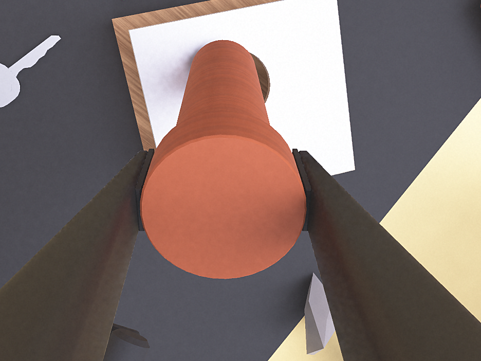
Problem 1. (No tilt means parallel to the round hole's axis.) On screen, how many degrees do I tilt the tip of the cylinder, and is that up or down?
10°, down

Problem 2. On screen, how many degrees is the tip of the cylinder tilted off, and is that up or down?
10°, up

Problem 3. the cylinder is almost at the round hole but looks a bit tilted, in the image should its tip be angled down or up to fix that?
its tip should be angled down.

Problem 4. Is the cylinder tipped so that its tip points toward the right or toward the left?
Its tip points toward the right.

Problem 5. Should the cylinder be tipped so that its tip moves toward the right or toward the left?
Its tip should move toward the left.

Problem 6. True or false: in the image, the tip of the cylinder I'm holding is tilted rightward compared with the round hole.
True

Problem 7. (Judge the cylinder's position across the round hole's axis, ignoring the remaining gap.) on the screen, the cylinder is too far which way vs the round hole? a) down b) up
b

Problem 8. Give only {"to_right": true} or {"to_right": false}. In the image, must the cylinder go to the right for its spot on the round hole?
{"to_right": true}

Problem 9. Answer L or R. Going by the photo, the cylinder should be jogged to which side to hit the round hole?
R

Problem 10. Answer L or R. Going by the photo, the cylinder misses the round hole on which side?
L
